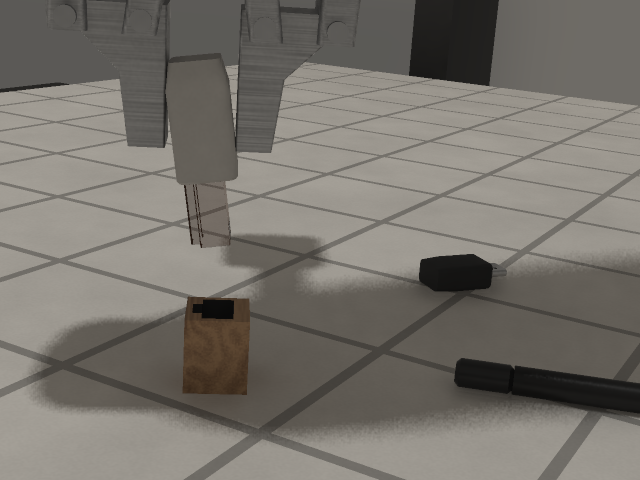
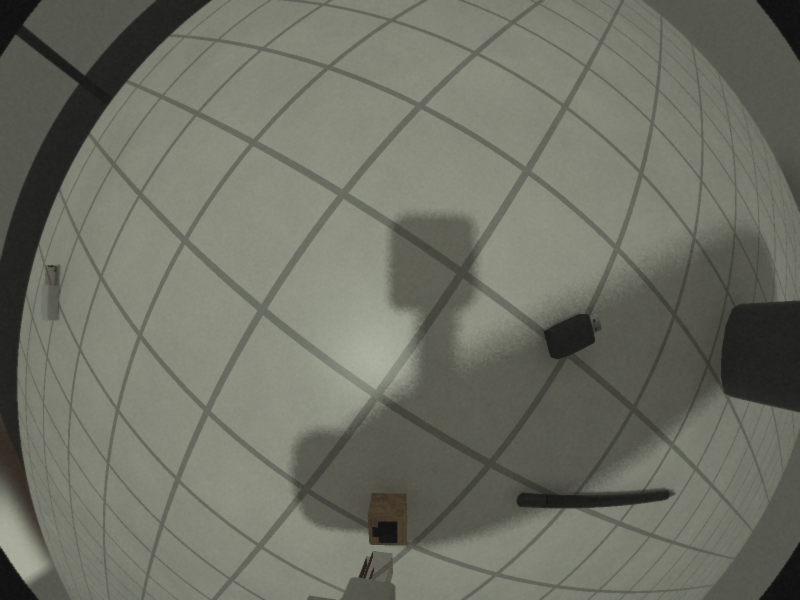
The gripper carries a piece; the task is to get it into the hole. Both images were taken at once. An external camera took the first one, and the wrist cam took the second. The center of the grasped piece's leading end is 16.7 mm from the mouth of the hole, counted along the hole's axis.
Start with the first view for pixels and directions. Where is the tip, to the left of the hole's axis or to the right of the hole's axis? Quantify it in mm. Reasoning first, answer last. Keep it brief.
Tip at [216, 239], hole at [218, 309]
Gap along the axis ≈ 16.7 mm
Pushed straight in, it lands at [213, 308]
Its miss has a component of 4.3 px left
Scale that way ≈ 4.34 px/mm
Offset = 4.3 / 4.34 = 1.0 mm
Answer: left, 1.0 mm

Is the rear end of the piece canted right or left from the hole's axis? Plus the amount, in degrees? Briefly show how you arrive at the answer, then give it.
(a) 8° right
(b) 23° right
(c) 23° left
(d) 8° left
Tip at [216, 239]
30 mm back along its center line: [200, 108]
If it were straight, that would be at [220, 108]
The difference has a component of 19.8 px left
At about 4.62 px/mm, that's 19.8 / 4.62 = 4.3 mm
Its rear end leans asin(4.3 / 30) = 8° that way, so its tip points right
Answer: d

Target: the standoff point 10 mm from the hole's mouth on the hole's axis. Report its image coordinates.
[219, 268]

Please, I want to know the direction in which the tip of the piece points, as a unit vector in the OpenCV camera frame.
[0.08, 0.96, 0.28]

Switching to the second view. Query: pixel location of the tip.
[383, 562]

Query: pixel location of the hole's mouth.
[387, 532]

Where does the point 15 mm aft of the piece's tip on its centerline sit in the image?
[373, 593]

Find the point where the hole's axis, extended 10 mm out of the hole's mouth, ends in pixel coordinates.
[386, 549]

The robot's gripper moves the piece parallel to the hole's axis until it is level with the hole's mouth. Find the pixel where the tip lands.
[385, 532]
